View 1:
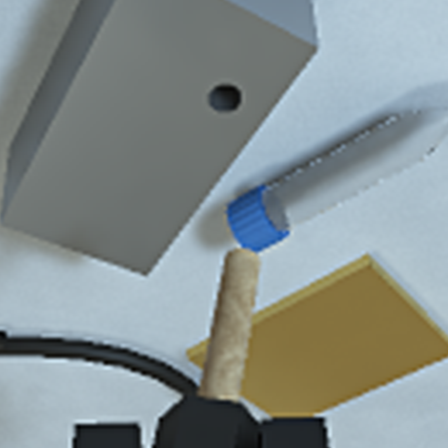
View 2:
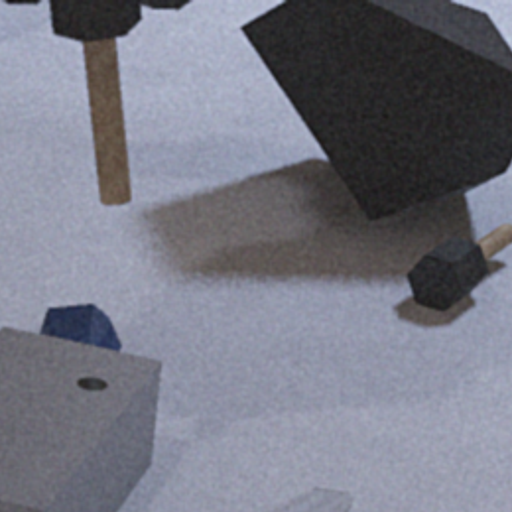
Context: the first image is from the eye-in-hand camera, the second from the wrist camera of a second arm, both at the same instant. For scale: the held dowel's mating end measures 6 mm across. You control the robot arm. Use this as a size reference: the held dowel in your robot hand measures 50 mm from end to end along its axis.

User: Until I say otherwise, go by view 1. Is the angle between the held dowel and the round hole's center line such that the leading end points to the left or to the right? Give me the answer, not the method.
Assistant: Right
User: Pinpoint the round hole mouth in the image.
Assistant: (224, 98)
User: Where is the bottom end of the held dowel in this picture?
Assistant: (242, 261)
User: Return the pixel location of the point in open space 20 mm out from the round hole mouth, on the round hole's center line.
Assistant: (229, 175)
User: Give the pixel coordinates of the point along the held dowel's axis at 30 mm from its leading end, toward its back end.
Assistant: (214, 417)
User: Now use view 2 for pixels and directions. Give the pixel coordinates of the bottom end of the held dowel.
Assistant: (116, 199)
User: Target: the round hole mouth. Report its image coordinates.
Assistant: (92, 384)
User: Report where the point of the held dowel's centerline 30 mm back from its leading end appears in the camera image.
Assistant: (98, 35)
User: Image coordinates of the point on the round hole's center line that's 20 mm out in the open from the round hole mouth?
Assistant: (99, 288)
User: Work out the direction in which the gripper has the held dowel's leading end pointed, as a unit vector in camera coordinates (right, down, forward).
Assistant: [0.09, 0.82, 0.56]
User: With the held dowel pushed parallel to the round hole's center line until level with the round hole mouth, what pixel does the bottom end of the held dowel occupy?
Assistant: (100, 387)
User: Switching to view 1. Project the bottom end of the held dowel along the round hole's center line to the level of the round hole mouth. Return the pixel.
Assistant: (232, 105)
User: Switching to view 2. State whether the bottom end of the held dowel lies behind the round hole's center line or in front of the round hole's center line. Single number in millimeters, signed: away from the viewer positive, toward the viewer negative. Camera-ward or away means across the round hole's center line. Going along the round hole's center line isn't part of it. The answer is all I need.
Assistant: -1.2
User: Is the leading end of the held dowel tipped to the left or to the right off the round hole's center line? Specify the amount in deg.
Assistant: Right, 10 degrees
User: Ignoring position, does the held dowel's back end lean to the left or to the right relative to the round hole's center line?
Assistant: Left
